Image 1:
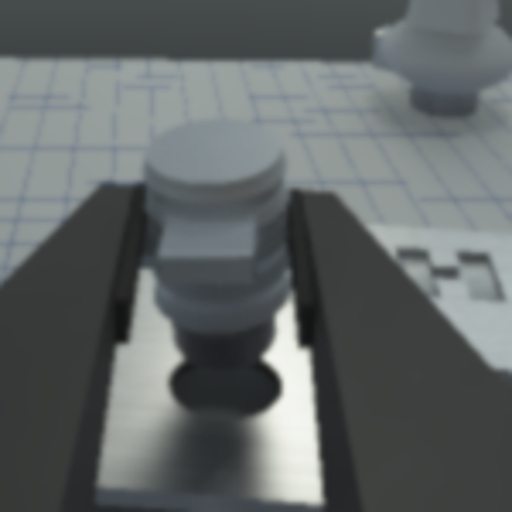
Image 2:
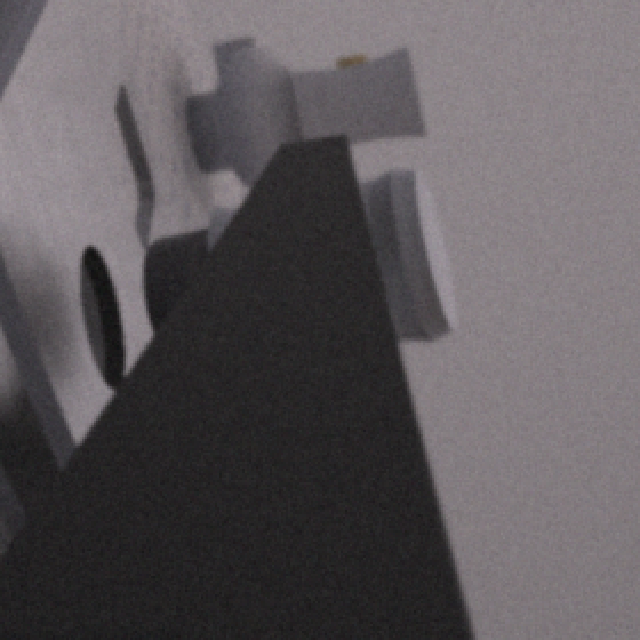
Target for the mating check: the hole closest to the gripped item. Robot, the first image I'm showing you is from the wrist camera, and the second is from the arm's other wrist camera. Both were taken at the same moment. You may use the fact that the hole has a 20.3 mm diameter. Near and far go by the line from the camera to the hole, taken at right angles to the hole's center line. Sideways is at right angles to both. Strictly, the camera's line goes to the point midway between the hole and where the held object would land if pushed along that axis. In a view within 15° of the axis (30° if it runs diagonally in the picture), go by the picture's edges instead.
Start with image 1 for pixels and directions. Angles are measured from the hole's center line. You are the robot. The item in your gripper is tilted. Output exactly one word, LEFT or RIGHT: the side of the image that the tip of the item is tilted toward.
RIGHT

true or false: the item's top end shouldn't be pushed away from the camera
false

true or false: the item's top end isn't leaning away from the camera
true
